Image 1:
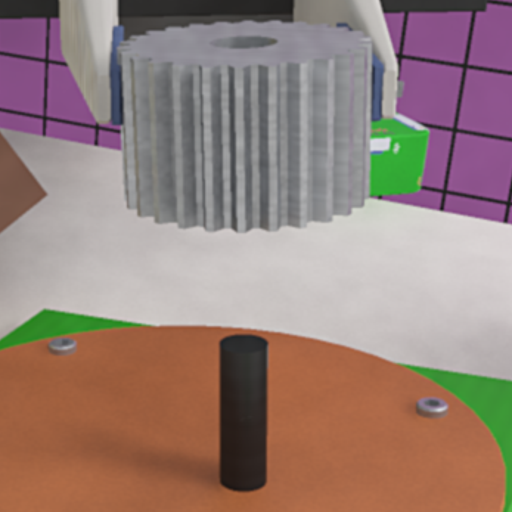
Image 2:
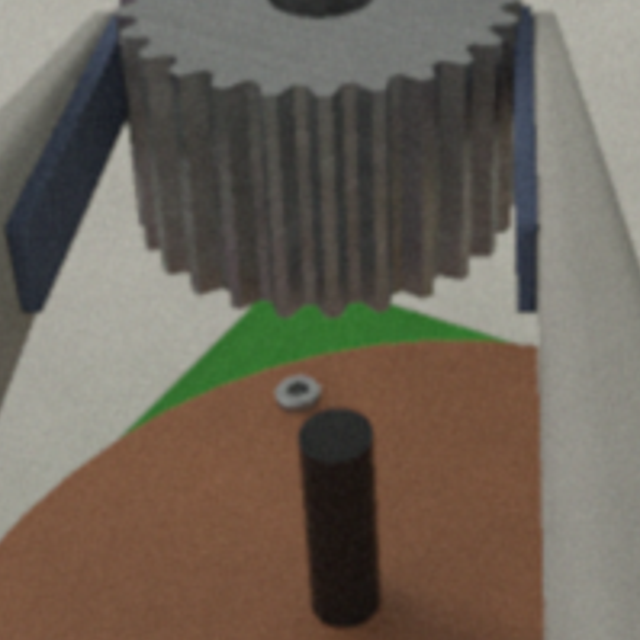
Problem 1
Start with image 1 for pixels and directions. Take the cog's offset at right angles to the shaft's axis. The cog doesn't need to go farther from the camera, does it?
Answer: Yes, it does.
